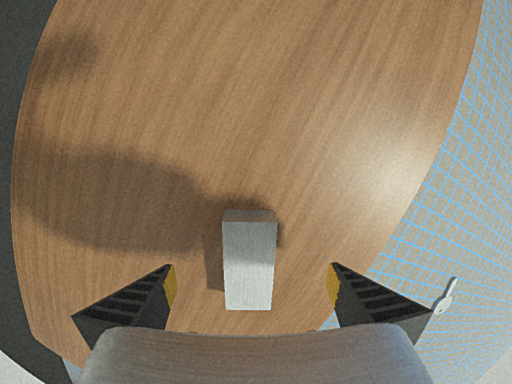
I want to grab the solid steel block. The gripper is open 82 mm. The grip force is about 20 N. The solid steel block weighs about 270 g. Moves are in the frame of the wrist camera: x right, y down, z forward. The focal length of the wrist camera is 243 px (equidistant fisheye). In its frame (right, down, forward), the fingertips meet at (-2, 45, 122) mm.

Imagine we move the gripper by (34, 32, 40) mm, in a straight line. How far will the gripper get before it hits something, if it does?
About 43 mm
